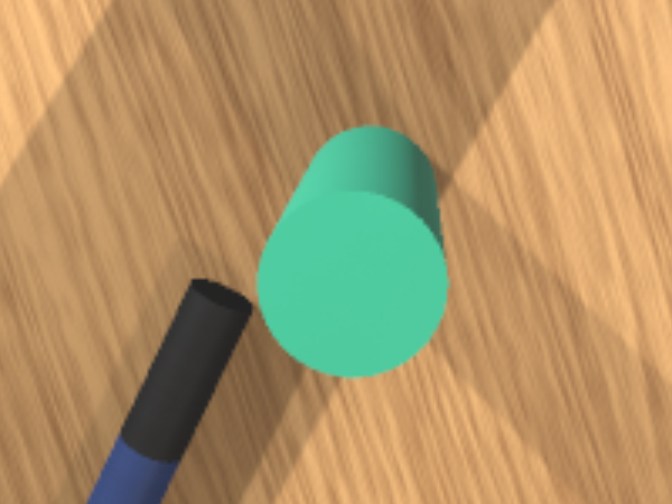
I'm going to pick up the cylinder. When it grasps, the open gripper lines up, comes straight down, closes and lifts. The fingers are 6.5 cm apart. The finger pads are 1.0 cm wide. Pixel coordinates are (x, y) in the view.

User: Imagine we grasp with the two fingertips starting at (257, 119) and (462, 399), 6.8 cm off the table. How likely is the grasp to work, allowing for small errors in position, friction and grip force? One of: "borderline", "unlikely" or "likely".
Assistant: likely
